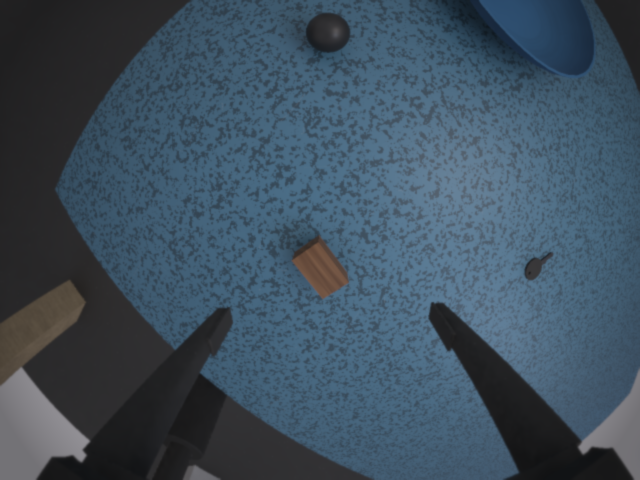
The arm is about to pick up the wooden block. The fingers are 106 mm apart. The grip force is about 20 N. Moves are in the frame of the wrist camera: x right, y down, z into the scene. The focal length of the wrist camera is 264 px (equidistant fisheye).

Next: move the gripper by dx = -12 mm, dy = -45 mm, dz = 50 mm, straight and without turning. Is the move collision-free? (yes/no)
yes

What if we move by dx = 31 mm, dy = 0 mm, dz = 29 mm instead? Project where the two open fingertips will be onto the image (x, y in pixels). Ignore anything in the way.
(293, 304) and (453, 296)

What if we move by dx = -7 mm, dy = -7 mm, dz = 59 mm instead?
(247, 284) and (389, 281)

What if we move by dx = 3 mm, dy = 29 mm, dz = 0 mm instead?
(241, 362) and (429, 358)

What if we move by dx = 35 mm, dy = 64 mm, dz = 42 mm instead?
(302, 381) and (440, 371)

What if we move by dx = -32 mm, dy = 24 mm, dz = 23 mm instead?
(200, 337) and (363, 341)

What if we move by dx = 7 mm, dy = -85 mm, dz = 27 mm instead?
(256, 169) and (421, 166)

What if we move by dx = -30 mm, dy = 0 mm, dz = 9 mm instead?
(191, 307) and (372, 308)

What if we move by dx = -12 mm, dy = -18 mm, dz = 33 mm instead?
(229, 274) and (393, 270)
